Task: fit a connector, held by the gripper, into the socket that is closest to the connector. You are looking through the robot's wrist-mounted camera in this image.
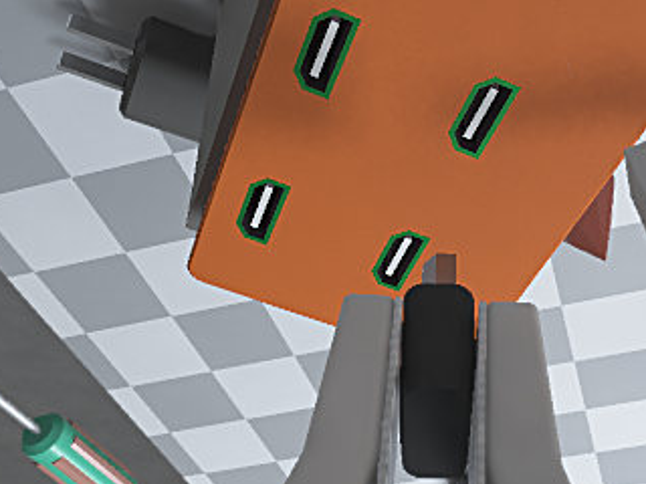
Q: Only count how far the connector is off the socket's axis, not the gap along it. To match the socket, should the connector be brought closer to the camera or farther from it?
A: Farther
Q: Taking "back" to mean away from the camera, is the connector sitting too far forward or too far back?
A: too far forward
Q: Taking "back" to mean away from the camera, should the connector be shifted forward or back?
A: back
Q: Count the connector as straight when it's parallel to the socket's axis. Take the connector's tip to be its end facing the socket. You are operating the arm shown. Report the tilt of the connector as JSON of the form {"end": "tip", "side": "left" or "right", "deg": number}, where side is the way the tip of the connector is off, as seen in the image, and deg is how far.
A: {"end": "tip", "side": "left", "deg": 3}
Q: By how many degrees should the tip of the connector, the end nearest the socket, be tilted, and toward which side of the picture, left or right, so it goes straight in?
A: 3° to the right
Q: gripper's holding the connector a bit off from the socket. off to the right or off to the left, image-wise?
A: to the left
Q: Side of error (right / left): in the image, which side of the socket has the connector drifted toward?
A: Left
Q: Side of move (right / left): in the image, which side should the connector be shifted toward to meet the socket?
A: Right
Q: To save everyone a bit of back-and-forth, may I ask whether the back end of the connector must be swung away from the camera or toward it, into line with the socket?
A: Away
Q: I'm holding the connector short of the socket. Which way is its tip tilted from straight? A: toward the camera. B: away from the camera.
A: B
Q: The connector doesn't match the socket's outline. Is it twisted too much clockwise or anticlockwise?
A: anticlockwise
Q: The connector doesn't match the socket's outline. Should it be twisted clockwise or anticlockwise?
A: clockwise
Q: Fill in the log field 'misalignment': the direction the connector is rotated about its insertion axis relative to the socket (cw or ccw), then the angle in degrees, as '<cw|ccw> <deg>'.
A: ccw 22
